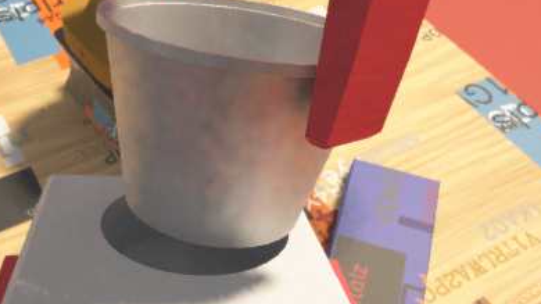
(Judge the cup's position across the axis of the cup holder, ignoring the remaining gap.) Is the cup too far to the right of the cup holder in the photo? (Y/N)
Y
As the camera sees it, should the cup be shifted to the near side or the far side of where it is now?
the near side
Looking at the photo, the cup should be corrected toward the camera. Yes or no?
Yes
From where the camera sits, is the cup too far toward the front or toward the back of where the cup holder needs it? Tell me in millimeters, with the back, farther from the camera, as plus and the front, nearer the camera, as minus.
+3.6 mm
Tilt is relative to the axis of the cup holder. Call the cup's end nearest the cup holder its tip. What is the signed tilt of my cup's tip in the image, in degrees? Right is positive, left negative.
-4°
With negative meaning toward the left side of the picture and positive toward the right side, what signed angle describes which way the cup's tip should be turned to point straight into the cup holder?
+4°
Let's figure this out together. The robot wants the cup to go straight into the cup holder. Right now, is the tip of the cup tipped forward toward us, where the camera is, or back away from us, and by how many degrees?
Back away from us, 2 degrees.
